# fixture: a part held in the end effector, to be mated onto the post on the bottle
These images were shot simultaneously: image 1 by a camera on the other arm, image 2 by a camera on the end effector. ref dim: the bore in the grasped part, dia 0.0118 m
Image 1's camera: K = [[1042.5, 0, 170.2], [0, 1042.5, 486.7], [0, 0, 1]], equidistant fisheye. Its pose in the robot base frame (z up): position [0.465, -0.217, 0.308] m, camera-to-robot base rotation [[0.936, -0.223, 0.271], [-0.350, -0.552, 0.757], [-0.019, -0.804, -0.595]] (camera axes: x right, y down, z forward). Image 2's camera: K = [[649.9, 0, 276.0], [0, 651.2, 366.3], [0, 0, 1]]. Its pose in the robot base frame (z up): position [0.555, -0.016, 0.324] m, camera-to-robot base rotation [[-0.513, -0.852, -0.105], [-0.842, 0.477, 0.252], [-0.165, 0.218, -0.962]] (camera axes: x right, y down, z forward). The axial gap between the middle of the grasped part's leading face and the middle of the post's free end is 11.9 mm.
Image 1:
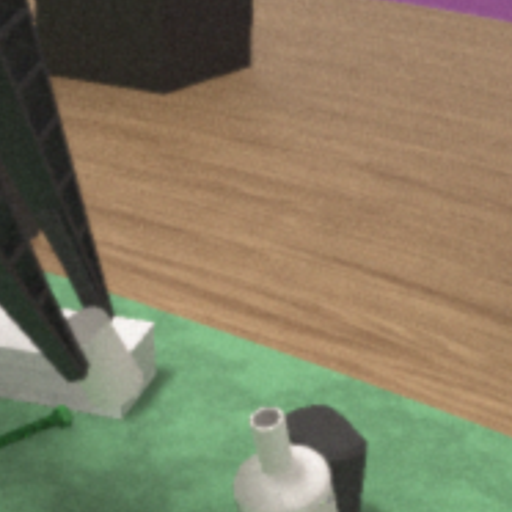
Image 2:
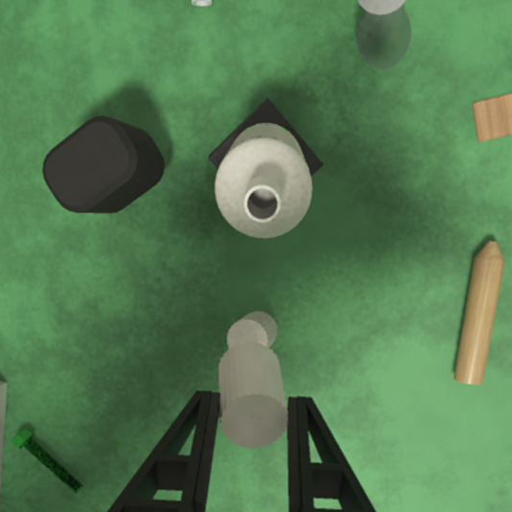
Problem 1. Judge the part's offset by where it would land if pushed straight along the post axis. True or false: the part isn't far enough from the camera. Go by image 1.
False

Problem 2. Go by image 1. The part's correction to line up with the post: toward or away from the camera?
Toward

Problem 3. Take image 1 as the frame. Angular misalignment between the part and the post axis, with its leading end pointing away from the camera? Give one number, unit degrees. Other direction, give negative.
1

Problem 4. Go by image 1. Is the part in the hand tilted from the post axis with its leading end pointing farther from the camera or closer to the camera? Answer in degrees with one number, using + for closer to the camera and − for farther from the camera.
-1

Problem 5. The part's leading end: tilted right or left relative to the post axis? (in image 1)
right

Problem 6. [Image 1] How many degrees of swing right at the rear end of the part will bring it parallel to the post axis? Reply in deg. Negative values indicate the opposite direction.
10

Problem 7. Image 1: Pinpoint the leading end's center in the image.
(117, 387)

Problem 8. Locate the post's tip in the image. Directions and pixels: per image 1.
(266, 418)

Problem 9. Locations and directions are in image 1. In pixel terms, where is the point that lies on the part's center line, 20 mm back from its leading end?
(86, 339)

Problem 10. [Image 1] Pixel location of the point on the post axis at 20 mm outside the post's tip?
(253, 364)

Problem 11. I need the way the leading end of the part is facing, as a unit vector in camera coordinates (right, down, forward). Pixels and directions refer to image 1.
[0.40, 0.62, 0.67]

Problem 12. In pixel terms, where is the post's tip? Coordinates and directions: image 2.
(262, 204)

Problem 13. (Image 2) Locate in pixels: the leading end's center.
(249, 367)

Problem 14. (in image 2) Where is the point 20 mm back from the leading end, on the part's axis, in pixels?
(253, 410)

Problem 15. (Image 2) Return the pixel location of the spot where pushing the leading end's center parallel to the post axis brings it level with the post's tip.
(250, 351)

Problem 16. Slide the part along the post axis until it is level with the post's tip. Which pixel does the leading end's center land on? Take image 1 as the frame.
(127, 417)

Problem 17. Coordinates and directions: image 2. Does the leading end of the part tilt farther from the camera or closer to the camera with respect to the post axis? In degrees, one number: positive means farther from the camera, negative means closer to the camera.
-9
